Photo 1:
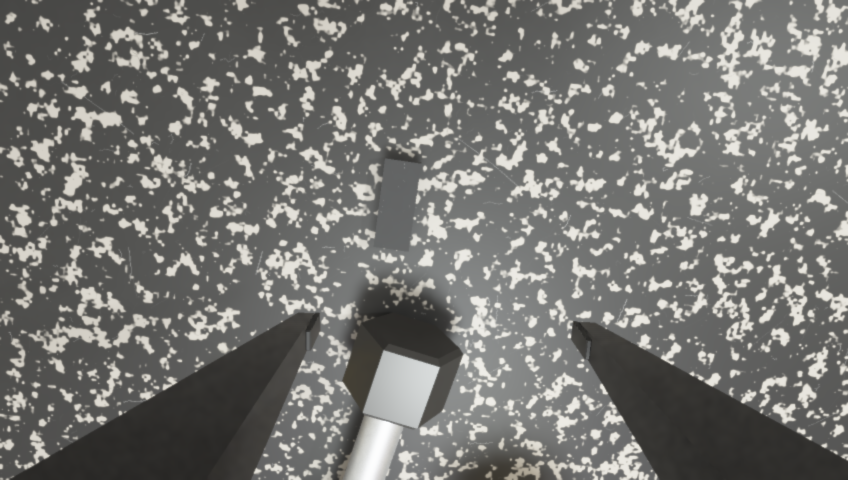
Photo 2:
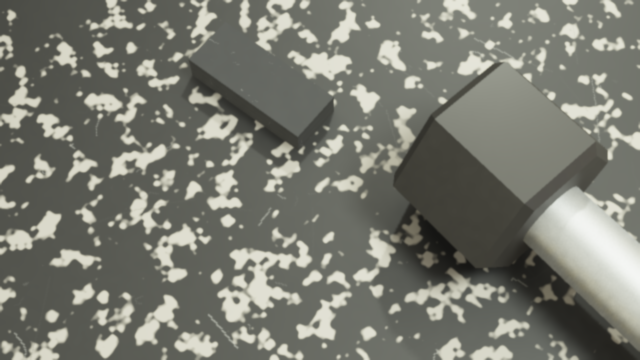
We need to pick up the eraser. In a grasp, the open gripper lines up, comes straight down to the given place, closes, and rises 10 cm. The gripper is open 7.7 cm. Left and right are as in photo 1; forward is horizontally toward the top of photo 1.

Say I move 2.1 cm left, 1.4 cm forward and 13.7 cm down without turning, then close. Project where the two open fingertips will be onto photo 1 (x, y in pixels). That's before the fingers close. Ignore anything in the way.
(325, 206) and (466, 211)

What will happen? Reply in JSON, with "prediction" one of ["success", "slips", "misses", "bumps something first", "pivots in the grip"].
{"prediction": "misses"}
